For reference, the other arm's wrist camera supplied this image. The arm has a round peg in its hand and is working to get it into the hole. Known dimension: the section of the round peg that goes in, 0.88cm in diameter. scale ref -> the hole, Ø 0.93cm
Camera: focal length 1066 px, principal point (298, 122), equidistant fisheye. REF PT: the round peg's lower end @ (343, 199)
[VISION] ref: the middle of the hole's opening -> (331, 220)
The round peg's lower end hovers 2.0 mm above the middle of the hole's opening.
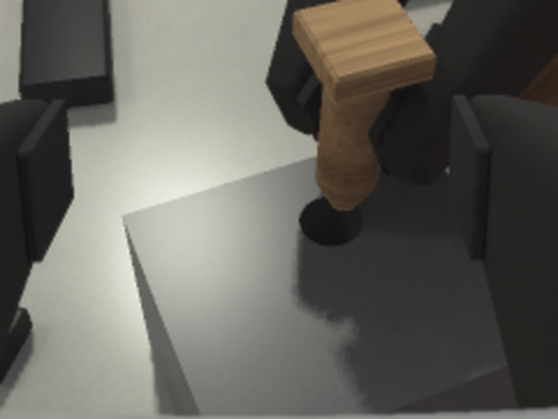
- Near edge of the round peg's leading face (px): (343, 211)
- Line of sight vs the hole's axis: 39 degrees
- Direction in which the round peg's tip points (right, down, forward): [-0.05, 0.67, 0.74]
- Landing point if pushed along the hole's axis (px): (343, 208)
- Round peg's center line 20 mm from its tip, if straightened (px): (346, 98)

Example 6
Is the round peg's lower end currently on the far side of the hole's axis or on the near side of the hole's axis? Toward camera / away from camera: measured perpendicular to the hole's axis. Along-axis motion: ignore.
Far side

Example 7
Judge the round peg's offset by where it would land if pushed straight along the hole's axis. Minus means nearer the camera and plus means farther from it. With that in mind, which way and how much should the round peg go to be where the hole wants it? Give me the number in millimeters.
-2.3 mm

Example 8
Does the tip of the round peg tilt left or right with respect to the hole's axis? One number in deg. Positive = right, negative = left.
-3

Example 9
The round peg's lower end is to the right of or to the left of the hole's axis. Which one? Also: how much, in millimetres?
1.6 mm right
